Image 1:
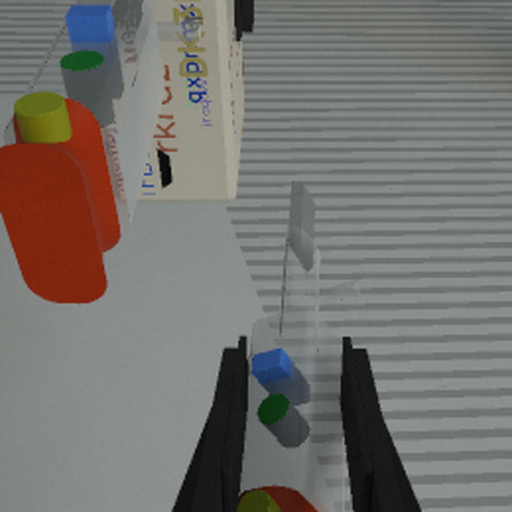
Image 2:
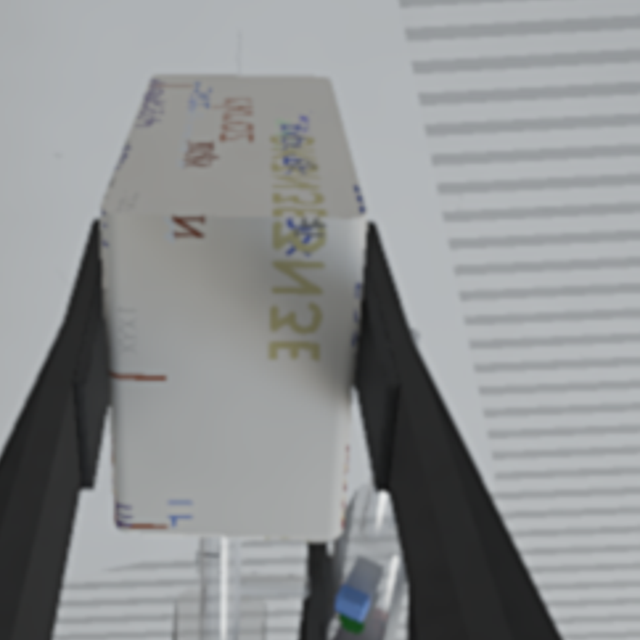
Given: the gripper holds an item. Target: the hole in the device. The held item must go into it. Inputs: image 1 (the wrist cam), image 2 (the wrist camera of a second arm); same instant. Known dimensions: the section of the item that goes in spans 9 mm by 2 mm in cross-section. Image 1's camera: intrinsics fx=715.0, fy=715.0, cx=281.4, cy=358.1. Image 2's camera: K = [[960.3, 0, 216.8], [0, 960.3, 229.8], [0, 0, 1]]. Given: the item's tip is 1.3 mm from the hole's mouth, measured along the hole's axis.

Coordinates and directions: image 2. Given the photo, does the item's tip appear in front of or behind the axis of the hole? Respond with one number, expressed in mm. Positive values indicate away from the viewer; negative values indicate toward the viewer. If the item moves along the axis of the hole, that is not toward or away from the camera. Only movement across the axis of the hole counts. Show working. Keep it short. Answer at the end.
Image 2: tip at x=409, y=341, hole at x=228, y=345
Image 1: tip at x=305, y=194, hole at x=165, y=168
Let g be the gap along the axis, d the offset away from image 2's camera, and s the offset to the right in image 2
s ≈ 28.7 mm
In image 2 it looks -1.2 mm out along the axis: 0.86 g - 0.51 d + 0.06 s = -1.2
In image 1 it looks -2.5 mm out along the axis: 0.55 g + 0.77 d - 0.32 s = -2.5
Solving: g = 1.2 mm, d = 7.8 mm
So: 7.8

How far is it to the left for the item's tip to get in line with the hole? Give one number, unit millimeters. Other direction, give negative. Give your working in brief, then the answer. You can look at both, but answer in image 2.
Tip at x=409, y=341, hole at x=228, y=345
Gap along the axis ≈ 1.3 mm
Pushed straight in, it lands at x=410, y=334
Its miss has a component of 180.9 px to the right
Scale that way ≈ 6.3 px/mm
Offset = 180.9 / 6.3 = 28.7 mm
So: 28.7

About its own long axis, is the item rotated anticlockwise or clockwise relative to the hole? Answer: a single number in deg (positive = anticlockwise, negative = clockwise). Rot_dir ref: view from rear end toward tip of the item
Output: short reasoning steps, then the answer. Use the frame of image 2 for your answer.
Across its tip, its midline runs from x=403, y=339 to x=415, y=343
Matched to the hole, that would run from x=403, y=340 to x=415, y=341
So it's rolled about 26° anticlockwise
So: 26

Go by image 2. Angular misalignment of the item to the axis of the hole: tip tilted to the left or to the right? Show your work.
Tip at x=409, y=341
50 mm back along its center line: x=372, y=557
If it were straight, that would be at x=385, y=578
The difference has a component of 13.0 px to the left
At about 5.48 px/mm, that's 13.0 / 5.48 = 2.4 mm
Its rear end leans asin(2.4 / 50) = 3° that way, so its tip points to the right
So: Right

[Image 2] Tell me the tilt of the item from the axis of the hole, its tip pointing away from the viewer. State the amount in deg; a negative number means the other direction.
-5
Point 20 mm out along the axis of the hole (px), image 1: x=152, y=226
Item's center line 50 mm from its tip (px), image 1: x=296, y=385
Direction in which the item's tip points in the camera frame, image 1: [0.05, -0.79, 0.61]
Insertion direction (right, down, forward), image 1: [0.01, -0.73, 0.69]
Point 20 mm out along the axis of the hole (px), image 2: x=226, y=450
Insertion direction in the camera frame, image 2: [0.01, -0.92, -0.40]
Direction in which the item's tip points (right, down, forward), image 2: [0.04, -0.87, -0.49]
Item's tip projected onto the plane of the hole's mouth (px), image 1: x=304, y=190
